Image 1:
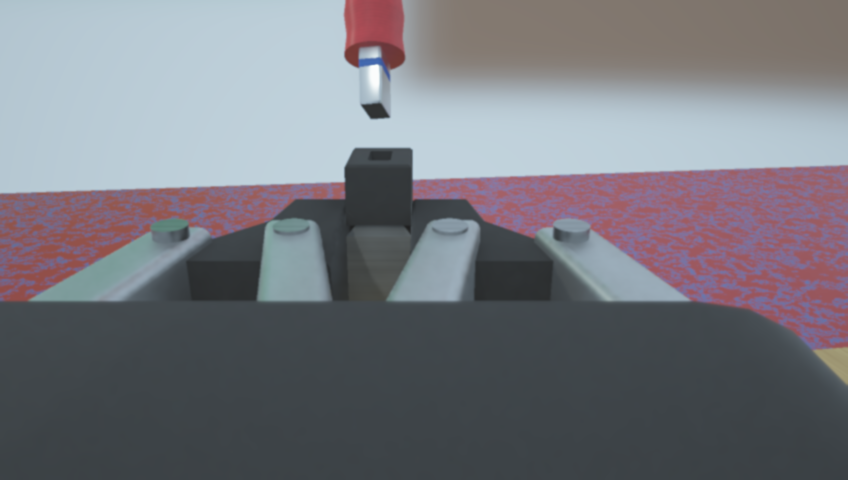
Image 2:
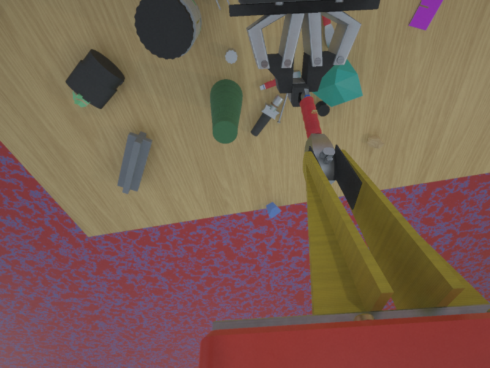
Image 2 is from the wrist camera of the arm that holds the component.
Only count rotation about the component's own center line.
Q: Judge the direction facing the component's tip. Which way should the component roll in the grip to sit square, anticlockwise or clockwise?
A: Clockwise

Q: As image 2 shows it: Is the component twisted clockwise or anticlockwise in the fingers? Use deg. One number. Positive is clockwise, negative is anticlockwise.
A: +9
